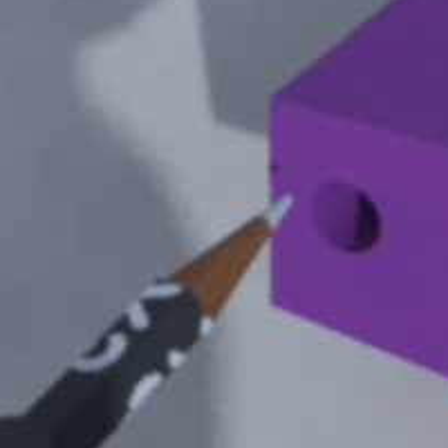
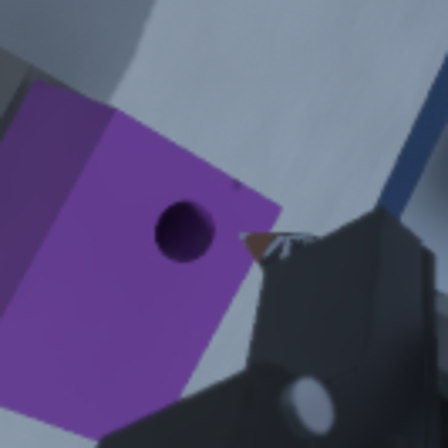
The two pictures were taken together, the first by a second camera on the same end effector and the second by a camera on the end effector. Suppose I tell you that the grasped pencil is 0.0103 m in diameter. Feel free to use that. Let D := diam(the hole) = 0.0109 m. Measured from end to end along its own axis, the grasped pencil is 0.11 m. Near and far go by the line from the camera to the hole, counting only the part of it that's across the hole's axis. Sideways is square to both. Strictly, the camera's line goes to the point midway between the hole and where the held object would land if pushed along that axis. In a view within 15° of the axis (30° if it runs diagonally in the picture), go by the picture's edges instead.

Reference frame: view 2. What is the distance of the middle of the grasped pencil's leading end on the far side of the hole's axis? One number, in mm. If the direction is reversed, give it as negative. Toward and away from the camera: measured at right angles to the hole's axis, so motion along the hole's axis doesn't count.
+6.2

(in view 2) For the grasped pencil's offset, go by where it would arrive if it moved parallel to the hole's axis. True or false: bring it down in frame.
True

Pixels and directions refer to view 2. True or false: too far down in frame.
False

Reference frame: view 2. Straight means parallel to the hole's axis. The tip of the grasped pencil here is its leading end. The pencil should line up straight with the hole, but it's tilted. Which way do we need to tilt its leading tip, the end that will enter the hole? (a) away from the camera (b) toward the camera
b

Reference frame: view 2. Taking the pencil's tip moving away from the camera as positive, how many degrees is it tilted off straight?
6°
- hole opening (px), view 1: (345, 218)
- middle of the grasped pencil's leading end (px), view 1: (288, 198)
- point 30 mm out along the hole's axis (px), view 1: (203, 344)
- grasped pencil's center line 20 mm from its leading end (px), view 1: (193, 296)
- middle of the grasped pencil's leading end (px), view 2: (241, 235)
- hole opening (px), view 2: (185, 231)
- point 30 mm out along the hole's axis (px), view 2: (261, 274)
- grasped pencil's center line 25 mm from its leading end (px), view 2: (296, 264)
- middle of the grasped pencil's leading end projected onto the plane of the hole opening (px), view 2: (224, 227)
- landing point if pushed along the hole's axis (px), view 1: (321, 170)
